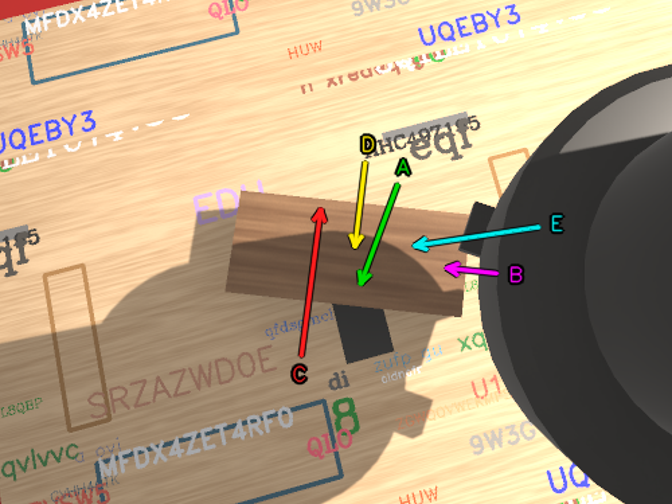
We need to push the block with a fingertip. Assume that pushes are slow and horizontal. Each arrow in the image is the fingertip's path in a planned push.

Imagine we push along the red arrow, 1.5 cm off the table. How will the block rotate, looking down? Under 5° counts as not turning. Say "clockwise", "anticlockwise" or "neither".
clockwise
